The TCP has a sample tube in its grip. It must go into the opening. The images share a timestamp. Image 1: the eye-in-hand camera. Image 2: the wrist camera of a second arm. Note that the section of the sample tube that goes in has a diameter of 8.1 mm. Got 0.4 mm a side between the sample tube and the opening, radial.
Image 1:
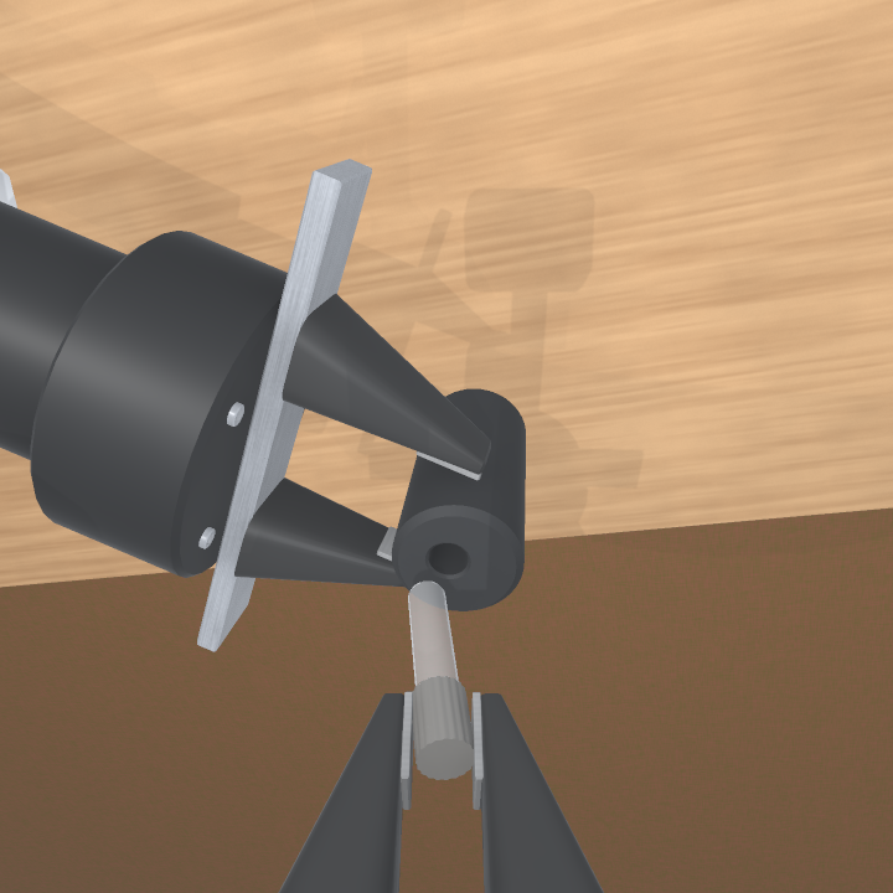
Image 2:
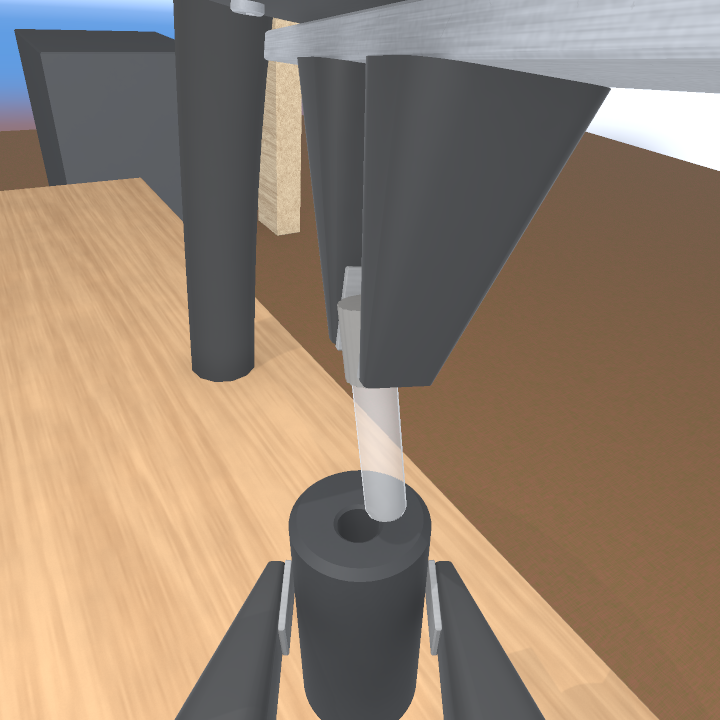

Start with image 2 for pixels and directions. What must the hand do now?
Tilt the sample tube's rear end 6° to the right and 10° nearer to the camera, pivoting on its tip. Shift the sample tube 5.5 mm to the left and 2.2 mm further from the camera. Then guide it straight in.
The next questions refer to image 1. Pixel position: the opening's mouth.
[448, 561]
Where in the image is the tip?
[426, 594]
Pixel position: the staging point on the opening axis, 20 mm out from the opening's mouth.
[437, 624]
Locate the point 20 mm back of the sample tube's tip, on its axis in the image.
[434, 661]
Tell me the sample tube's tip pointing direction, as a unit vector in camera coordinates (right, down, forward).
[-0.10, -0.47, 0.88]
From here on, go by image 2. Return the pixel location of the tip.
[386, 509]
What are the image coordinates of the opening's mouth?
[358, 523]
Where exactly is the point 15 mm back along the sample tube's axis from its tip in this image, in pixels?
[380, 443]
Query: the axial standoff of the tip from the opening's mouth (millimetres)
6.4
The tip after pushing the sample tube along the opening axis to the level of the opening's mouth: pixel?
[385, 532]
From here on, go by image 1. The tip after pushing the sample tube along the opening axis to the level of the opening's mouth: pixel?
[430, 575]
